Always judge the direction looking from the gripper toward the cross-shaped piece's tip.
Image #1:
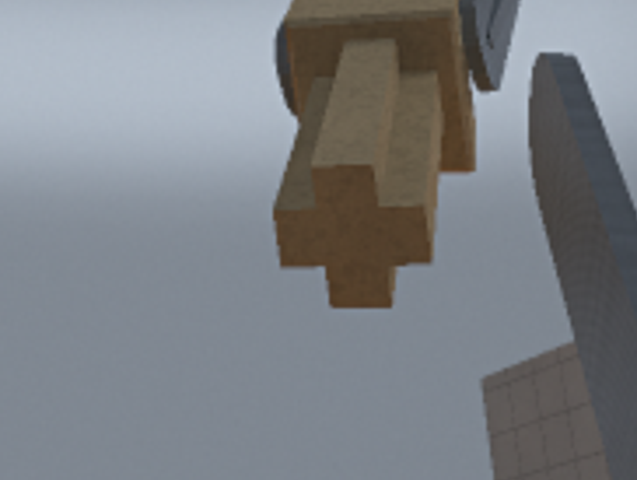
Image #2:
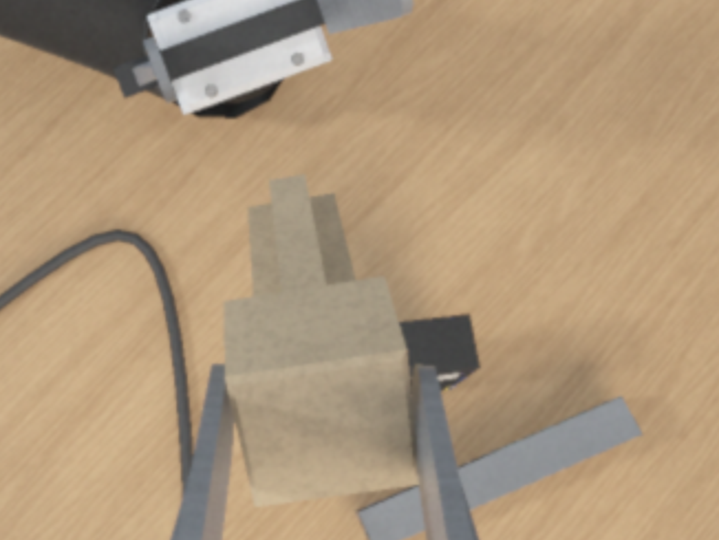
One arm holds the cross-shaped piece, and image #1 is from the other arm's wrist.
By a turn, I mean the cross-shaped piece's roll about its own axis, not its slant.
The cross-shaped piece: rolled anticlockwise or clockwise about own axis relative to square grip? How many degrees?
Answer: anticlockwise, 7°
